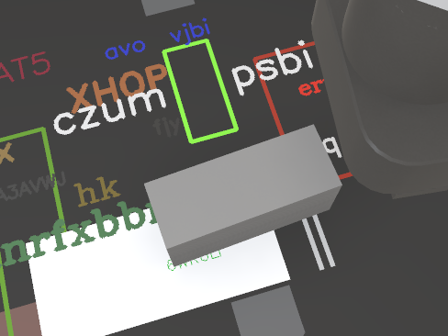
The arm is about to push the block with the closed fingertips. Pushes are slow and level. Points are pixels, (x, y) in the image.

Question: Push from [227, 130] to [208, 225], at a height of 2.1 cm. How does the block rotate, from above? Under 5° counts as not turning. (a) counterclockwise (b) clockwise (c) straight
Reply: a
